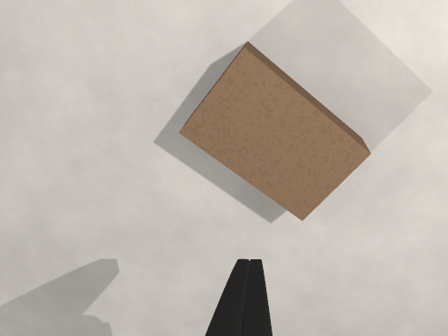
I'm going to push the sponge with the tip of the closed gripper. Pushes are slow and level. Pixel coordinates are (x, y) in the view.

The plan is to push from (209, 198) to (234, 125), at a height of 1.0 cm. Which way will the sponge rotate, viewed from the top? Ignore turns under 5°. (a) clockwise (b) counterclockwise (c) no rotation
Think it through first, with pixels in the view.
In the view, it goes mostly up.
The center of mass is at (276, 135).
The push's line passes left of the center of mass.
Pushing up, left of the center of mass, turns it clockwise.
Answer: a
